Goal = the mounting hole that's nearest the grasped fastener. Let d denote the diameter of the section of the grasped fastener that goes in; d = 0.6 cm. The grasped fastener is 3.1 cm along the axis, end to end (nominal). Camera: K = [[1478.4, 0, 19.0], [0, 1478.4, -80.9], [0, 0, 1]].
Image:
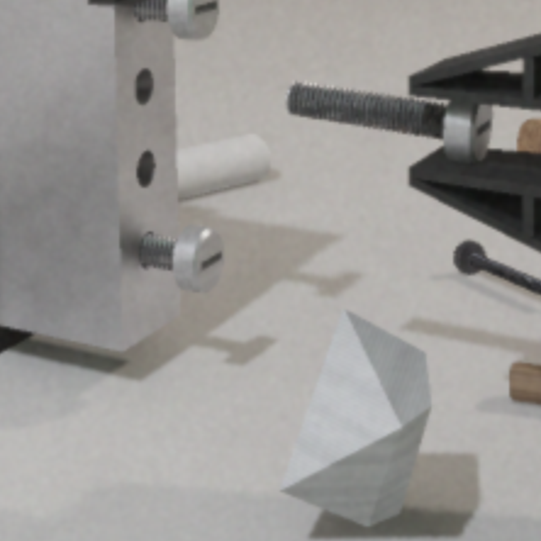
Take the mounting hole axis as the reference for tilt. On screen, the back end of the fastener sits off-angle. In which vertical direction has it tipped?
Down
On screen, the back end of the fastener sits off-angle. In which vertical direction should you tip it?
Up
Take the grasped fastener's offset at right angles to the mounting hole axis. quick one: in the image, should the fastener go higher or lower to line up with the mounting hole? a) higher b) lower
b
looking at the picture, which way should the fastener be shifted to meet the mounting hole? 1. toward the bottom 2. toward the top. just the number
1
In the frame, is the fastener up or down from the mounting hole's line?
It's up from the line in the frame.
